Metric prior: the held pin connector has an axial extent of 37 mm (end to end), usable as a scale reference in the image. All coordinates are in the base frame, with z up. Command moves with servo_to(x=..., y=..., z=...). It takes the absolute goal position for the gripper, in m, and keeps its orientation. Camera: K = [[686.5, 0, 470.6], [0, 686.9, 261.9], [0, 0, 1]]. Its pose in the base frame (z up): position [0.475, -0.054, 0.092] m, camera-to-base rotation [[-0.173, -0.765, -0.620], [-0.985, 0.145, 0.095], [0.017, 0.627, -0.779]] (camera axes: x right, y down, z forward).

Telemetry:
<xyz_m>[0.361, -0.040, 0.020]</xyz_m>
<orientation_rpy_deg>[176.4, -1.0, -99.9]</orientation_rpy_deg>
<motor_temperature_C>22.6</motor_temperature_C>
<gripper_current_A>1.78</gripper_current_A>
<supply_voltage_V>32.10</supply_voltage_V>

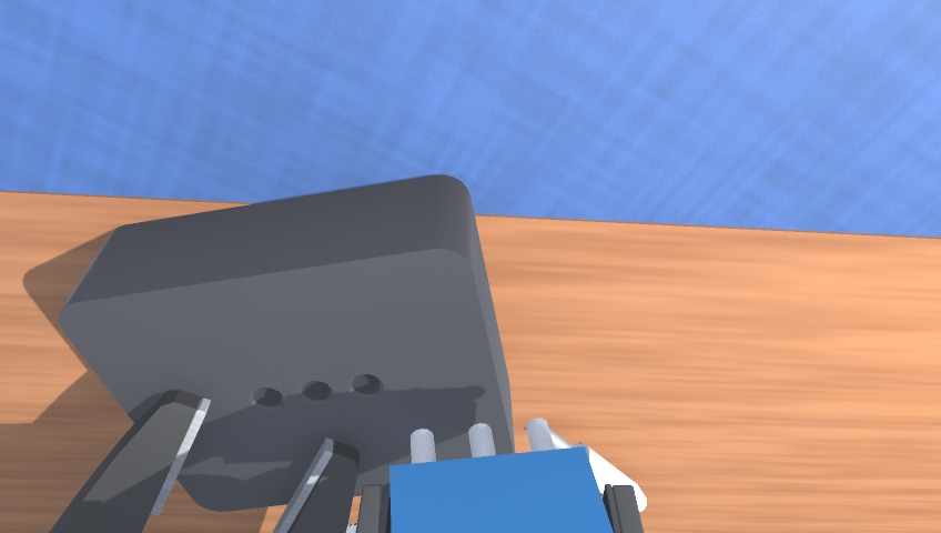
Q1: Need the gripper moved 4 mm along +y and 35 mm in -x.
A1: servo_to(x=0.326, y=-0.036, z=0.020)
